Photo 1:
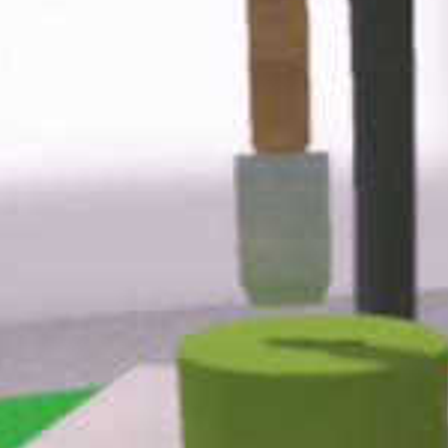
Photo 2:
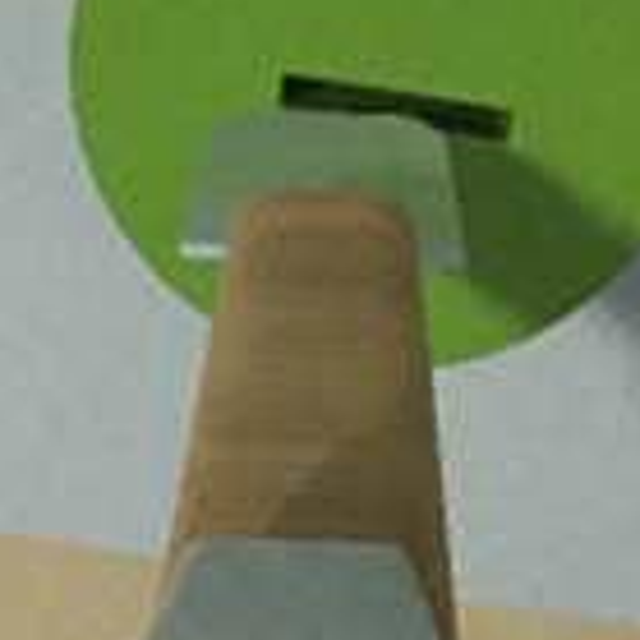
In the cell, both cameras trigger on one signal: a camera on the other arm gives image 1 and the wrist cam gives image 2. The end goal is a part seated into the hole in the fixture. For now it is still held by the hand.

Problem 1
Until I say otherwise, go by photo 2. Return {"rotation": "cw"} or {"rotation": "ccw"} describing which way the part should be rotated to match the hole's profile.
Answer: {"rotation": "cw"}

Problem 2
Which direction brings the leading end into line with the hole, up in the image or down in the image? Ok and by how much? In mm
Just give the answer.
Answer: 1 mm down

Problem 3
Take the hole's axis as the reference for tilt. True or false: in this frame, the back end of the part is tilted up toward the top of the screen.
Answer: False
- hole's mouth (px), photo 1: (316, 341)
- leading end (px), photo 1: (286, 306)
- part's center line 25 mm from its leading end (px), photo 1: (283, 221)
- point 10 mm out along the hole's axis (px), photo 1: (316, 307)
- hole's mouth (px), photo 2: (396, 107)
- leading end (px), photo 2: (328, 115)
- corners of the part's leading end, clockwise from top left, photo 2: (247, 110), (410, 116), (410, 121), (247, 115)
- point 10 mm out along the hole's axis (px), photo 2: (400, 125)
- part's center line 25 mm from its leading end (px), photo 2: (326, 184)
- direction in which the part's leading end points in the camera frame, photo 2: [0.06, -0.47, 0.88]
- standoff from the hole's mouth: 10 mm
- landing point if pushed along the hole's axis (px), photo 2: (328, 97)
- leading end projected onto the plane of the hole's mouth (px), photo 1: (287, 340)

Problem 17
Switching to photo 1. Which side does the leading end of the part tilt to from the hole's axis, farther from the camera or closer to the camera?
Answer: farther

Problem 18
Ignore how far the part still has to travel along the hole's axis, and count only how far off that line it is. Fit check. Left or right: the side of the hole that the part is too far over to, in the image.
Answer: Left

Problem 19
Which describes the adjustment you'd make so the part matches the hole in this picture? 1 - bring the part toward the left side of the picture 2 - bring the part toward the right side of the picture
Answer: 2
